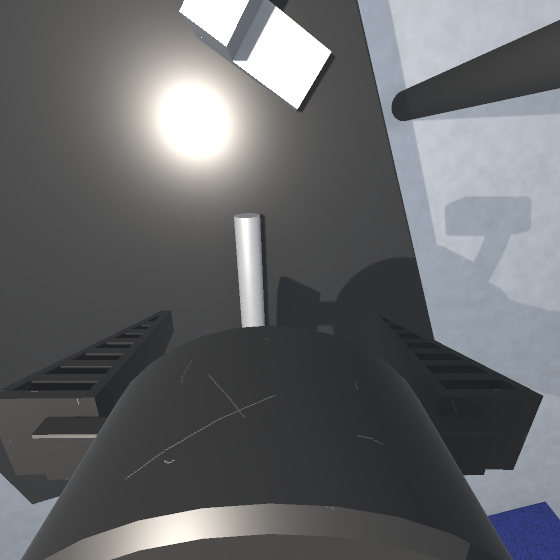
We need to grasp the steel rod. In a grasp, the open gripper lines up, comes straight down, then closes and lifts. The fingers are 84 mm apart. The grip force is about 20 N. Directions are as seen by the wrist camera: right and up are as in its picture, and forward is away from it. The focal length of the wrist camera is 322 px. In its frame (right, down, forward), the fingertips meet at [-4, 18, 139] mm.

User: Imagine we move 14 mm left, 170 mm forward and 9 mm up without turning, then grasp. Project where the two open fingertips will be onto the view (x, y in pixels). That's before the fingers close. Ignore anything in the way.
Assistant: [217, 288] and [305, 288]

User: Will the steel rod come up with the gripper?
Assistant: Yes.

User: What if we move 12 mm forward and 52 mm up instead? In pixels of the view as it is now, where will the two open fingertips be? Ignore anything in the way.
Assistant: [180, 204] and [360, 206]

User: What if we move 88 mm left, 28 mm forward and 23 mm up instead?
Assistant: [18, 268] and [183, 269]

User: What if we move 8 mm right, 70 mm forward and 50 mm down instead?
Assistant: [221, 385] and [350, 384]

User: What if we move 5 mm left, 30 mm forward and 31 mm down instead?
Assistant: [183, 372] and [343, 372]
